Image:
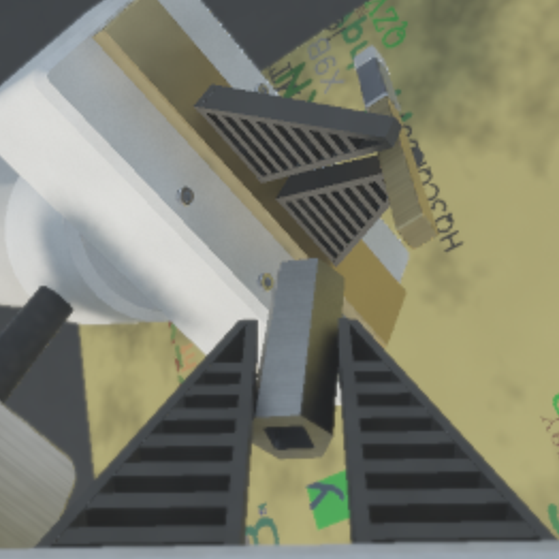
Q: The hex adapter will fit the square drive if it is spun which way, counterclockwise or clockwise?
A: counterclockwise
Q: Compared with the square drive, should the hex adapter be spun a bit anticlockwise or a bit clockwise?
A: anticlockwise
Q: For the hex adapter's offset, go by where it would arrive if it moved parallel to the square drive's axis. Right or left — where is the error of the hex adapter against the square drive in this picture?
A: Left
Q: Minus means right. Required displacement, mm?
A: -22 mm
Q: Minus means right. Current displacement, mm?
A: 22 mm
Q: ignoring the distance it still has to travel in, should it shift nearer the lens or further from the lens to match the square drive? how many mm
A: nearer the lens, 6 mm
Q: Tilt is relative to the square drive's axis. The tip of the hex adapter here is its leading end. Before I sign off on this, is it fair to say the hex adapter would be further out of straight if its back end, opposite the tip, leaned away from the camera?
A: Yes
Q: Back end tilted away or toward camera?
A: away
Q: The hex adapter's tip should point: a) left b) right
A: a
